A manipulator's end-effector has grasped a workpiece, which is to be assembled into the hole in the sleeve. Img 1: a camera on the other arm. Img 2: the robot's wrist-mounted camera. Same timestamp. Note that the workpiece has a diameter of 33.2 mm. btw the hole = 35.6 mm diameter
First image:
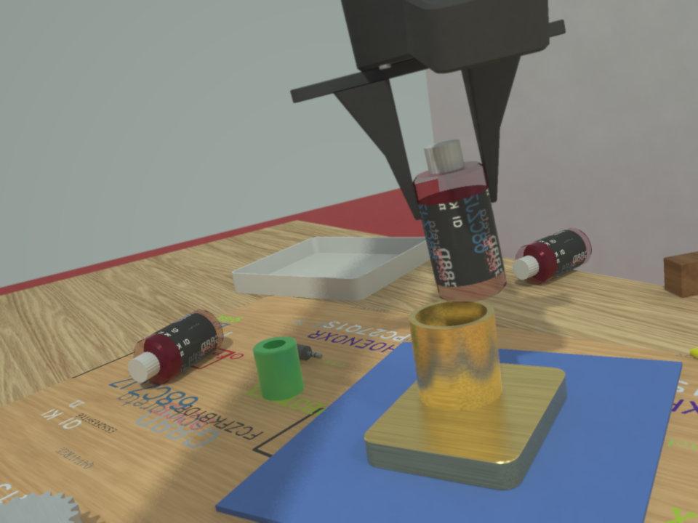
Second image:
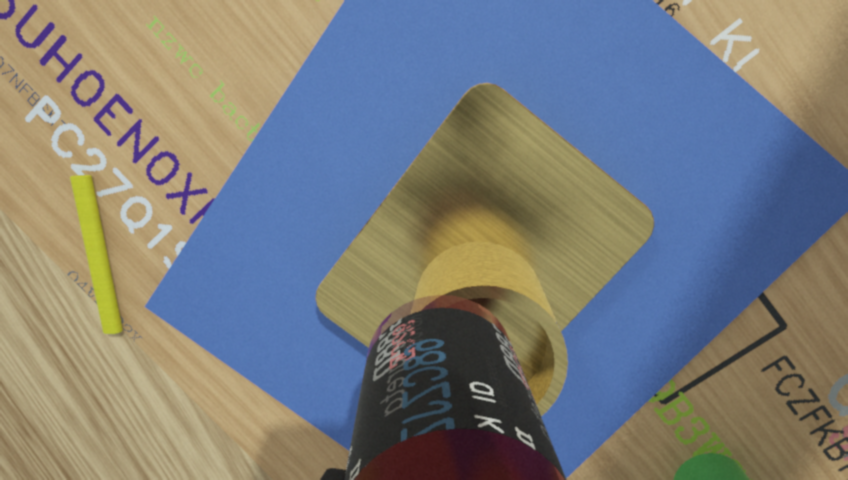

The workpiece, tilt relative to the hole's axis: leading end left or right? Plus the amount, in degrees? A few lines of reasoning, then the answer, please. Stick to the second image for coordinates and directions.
Leading end at [439, 359]
30 mm back along its center line: [448, 444]
If it were straight, that would be at [431, 441]
The difference has a component of 16.7 px right
At about 5.78 px/mm, that's 16.7 / 5.78 = 2.9 mm
Its rear end leans asin(2.9 / 30) = 6° that way, so its leading end points left
Final answer: left, 6°

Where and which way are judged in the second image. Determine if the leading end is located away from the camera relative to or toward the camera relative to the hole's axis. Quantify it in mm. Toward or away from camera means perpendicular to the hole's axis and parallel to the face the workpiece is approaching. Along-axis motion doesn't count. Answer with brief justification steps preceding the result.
The second image: leading end at [439, 359], hole at [483, 363]
The first image: leading end at [473, 291], hole at [450, 313]
Let g be the gap along the axis, d the offset away from the second image's camera, and s the offset to the right in the second image
s ≈ -10.4 mm
In the second image it looks -1.5 mm out along the axis: 0.47 g + 0.88 d + 0.07 s = -1.5
In the first image it looks 9.1 mm out along the axis: 0.94 g + 0.33 d - 0.08 s = 9.1
Solving: g = 11.2 mm, d = -6.9 mm
Final answer: toward, 6.9 mm

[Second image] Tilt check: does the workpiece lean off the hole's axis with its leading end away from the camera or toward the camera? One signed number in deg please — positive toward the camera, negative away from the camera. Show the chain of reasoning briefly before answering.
If it were straight, the workpiece would be seen about 28° from end-on
It's seen about 29° from end-on
Its rear end leans 29 - 28 = 1° away from the camera, so its leading end points toward the camera
Final answer: 1

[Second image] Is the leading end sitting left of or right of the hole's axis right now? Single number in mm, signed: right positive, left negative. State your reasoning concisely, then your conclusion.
Leading end at [439, 359], hole at [483, 363]
Gap along the axis ≈ 11.2 mm
Pushed straight in, it lands at [441, 337]
Its miss has a component of 41.3 px left
Scale that way ≈ 3.97 px/mm
Offset = 41.3 / 3.97 = 10.4 mm
Final answer: -10.4

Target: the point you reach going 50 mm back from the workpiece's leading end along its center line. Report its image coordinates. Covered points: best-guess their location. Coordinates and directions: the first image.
[451, 192]

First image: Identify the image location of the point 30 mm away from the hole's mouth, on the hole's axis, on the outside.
[444, 255]

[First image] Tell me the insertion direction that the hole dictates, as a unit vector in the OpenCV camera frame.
[0.15, 0.96, 0.24]

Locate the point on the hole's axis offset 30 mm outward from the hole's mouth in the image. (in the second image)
[488, 438]

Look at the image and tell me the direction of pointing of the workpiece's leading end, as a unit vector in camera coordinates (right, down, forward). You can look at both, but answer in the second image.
[-0.02, -0.26, 0.96]

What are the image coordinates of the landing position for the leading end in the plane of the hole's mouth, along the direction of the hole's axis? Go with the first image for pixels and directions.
[475, 313]
